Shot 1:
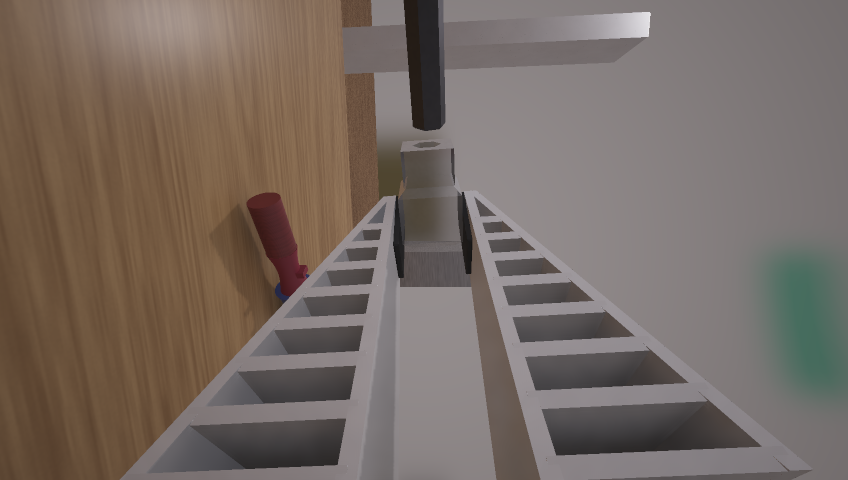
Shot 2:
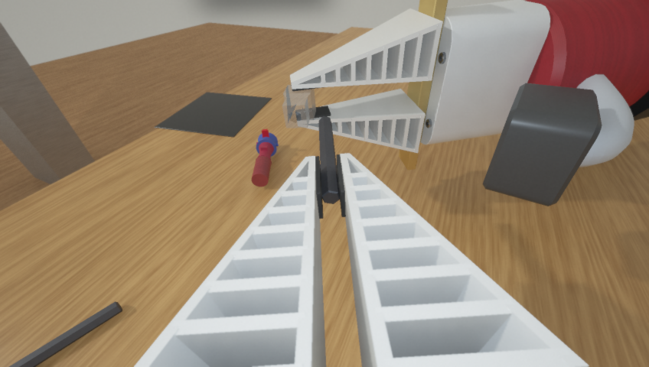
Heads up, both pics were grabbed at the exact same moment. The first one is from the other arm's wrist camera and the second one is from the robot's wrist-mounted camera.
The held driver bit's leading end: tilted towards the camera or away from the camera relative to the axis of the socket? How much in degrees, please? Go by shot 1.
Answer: 7.8 degrees away
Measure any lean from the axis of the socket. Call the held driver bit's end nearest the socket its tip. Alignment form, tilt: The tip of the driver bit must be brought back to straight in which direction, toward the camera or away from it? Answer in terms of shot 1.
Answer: The tip must be brought back 7.8° toward the camera.
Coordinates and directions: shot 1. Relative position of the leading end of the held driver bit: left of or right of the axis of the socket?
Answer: Right
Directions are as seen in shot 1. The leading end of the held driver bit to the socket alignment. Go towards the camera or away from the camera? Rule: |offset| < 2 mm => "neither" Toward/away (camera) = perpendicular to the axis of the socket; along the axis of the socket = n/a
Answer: Away
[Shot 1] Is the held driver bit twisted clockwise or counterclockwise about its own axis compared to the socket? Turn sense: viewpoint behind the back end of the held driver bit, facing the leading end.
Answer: Counterclockwise
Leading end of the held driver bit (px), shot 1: (429, 126)
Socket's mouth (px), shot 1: (426, 144)
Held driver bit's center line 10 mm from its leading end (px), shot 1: (426, 65)
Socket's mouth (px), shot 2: (295, 117)
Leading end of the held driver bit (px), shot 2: (325, 121)
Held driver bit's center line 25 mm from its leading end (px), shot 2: (327, 151)
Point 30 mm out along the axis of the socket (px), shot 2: (281, 152)
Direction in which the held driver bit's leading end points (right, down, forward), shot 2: [-0.03, -0.66, 0.75]
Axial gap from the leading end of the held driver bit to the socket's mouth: 6.5 mm
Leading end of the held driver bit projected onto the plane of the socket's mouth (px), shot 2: (326, 115)
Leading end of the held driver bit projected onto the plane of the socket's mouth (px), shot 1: (431, 161)
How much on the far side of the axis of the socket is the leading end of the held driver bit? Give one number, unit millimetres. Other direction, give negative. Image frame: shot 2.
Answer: -6.2
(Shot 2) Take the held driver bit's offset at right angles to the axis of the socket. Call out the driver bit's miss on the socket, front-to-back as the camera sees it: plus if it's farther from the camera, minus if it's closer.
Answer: -6.2 mm
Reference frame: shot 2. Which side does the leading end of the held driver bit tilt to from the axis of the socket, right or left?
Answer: Left
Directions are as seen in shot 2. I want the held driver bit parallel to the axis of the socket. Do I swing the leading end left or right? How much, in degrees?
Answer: 7.1 degrees right
